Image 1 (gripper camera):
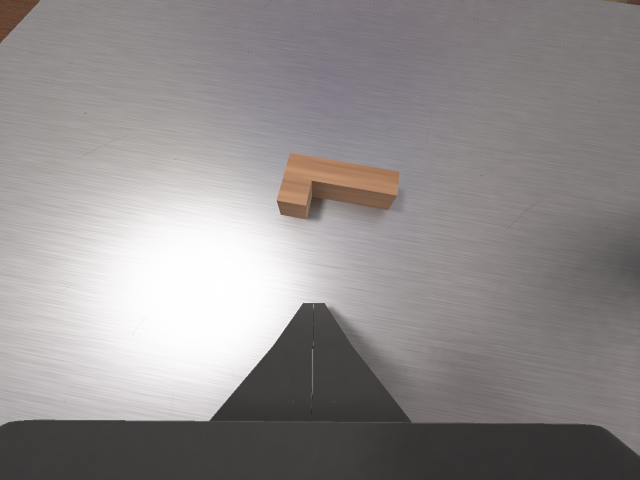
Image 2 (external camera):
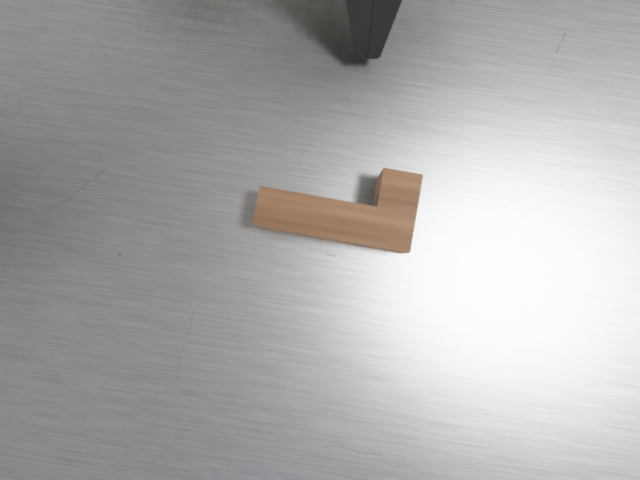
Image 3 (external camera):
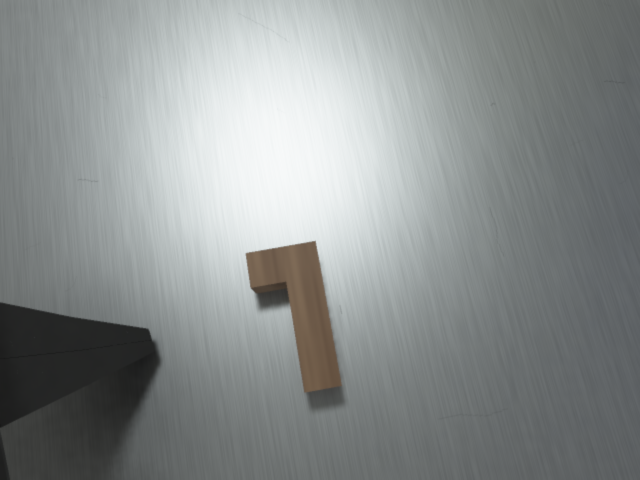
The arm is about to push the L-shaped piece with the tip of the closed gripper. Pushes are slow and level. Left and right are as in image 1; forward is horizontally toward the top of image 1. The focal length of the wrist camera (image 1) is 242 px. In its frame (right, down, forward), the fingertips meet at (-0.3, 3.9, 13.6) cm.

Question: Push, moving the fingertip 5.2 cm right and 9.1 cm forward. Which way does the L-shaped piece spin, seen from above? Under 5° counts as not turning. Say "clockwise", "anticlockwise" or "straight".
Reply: anticlockwise

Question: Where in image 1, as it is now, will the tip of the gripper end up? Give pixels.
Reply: (390, 173)

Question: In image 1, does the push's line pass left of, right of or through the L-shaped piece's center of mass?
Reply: Right of it
